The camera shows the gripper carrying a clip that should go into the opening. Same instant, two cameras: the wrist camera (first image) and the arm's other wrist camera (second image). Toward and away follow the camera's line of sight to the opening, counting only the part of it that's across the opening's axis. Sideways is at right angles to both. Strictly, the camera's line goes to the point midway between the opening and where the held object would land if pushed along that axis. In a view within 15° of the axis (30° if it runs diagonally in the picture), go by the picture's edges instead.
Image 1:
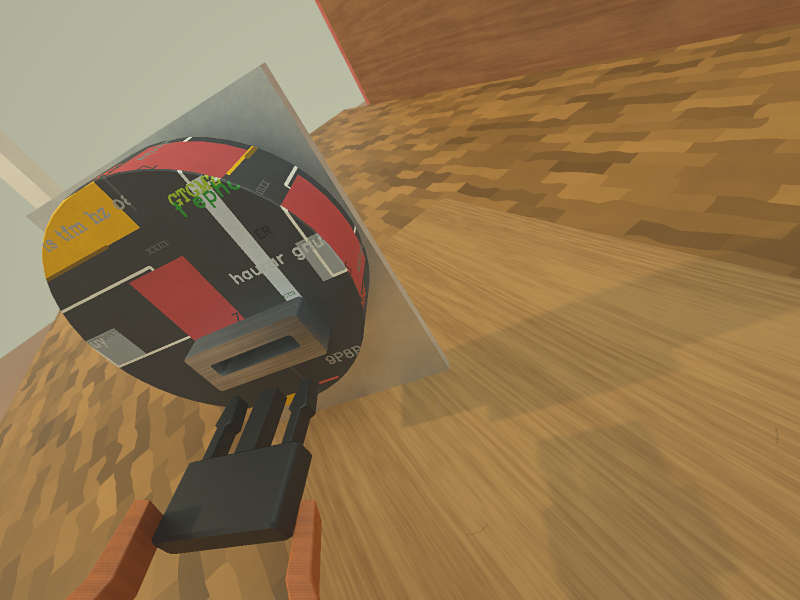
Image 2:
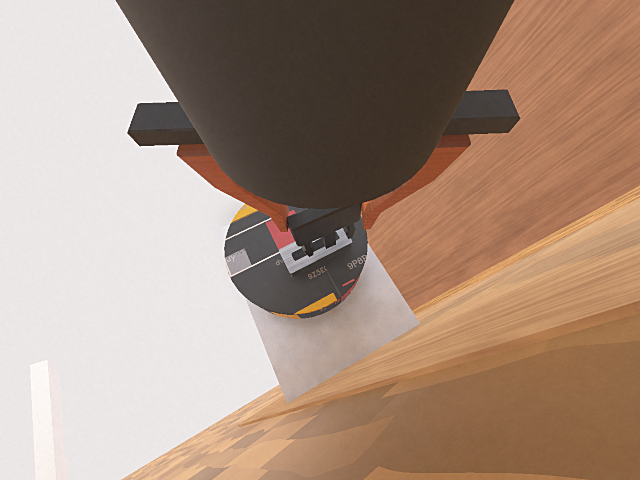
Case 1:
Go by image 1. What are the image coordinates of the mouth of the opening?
x=254, y=356
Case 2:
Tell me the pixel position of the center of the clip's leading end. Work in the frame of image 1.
x=274, y=393
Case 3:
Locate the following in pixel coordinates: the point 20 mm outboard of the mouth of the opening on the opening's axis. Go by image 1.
x=236, y=403
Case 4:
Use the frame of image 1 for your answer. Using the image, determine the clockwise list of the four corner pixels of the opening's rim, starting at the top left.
x=209, y=365, x=290, y=334, x=301, y=346, x=222, y=376
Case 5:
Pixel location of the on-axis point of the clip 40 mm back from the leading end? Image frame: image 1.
x=226, y=518
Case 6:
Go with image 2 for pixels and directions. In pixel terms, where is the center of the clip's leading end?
x=329, y=243
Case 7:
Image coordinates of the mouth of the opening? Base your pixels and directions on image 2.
x=315, y=245
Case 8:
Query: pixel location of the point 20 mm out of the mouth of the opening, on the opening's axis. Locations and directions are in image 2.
x=313, y=234
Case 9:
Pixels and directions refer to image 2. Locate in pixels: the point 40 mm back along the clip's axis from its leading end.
x=325, y=213
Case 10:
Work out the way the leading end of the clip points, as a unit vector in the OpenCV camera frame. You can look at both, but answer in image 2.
[0.08, 0.40, 0.91]
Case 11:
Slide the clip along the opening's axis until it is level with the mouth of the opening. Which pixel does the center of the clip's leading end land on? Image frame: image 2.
x=329, y=250
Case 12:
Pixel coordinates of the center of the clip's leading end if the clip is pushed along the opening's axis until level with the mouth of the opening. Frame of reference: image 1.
x=283, y=363
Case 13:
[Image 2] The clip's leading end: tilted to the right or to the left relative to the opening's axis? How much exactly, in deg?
Right, 2.6 degrees
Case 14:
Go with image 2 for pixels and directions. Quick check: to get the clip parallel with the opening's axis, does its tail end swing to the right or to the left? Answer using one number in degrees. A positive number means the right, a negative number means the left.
2.6
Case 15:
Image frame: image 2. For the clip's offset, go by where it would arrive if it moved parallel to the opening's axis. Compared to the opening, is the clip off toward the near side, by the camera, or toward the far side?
Toward the near side, 4.3 mm.
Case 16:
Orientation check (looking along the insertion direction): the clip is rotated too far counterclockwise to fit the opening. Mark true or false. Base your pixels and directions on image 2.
False
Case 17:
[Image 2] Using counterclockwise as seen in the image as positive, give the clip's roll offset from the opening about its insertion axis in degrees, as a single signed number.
-3.5
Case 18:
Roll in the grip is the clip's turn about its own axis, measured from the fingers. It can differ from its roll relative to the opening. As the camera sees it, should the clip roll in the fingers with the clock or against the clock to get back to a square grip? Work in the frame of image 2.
with the clock
